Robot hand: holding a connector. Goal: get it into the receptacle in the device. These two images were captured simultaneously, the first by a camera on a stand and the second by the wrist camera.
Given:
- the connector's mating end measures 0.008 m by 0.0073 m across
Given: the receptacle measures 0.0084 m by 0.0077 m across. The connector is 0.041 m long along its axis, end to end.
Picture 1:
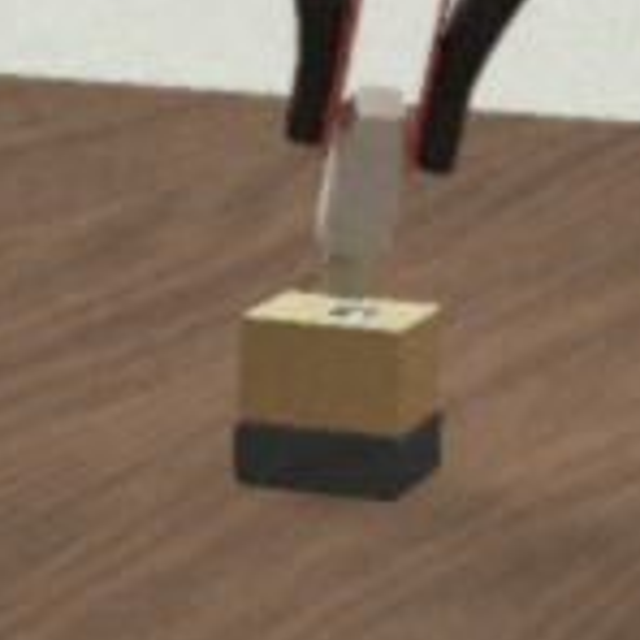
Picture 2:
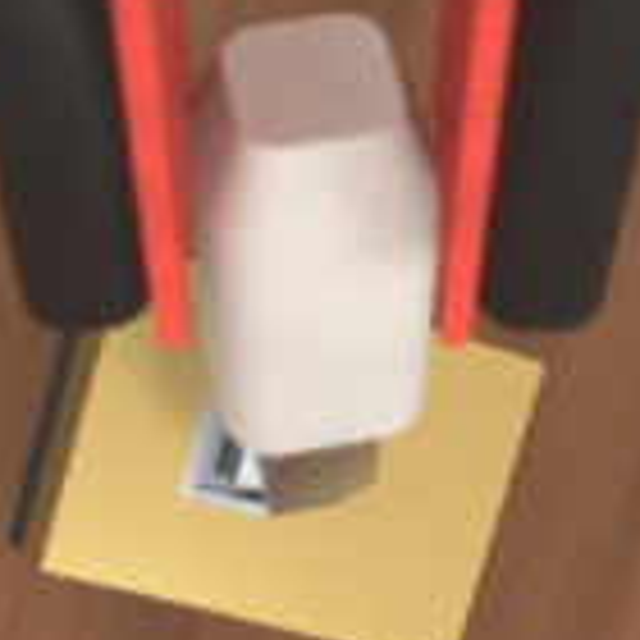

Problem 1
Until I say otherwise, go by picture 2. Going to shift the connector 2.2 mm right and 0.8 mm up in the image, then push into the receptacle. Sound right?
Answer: Not yet. That move goes the wrong way. Swing the connector's rear end 9° right and 31° down in the image, pivoting on its leading end. Turn it 25° clockwise, as seen from its rear end. Move the connector 2.2 mm left and 0.8 mm up in the image. Then guide it straight in.

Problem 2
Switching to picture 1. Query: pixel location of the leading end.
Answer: [341, 285]

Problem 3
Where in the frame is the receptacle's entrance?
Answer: [352, 312]

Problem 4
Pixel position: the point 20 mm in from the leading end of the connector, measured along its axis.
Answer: [359, 198]

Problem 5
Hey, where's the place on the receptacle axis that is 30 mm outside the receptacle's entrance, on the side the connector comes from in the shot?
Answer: [357, 139]

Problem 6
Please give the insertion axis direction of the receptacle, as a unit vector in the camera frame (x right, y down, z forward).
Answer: [-0.01, 0.96, 0.26]

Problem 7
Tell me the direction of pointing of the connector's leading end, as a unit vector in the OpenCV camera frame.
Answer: [-0.11, 0.67, 0.73]

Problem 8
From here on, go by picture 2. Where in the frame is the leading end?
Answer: [312, 456]

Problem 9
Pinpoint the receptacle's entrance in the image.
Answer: [267, 442]

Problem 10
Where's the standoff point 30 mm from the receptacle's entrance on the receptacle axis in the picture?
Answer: [361, 468]

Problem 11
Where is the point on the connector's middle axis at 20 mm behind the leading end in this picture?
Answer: [312, 299]

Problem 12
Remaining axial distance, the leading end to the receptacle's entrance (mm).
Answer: 4.6 mm

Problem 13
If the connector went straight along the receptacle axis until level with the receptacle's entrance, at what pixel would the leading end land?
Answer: [299, 452]

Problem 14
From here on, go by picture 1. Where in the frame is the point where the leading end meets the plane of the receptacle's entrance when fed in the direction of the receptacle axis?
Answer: [340, 311]

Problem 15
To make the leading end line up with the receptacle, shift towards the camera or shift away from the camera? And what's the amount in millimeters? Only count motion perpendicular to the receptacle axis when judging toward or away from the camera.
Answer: Towards, 0.9 mm

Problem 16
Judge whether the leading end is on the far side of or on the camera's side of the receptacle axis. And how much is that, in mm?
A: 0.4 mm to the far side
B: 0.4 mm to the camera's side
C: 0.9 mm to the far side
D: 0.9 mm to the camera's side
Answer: C

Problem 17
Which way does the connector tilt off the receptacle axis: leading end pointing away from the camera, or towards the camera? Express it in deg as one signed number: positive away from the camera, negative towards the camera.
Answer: 32
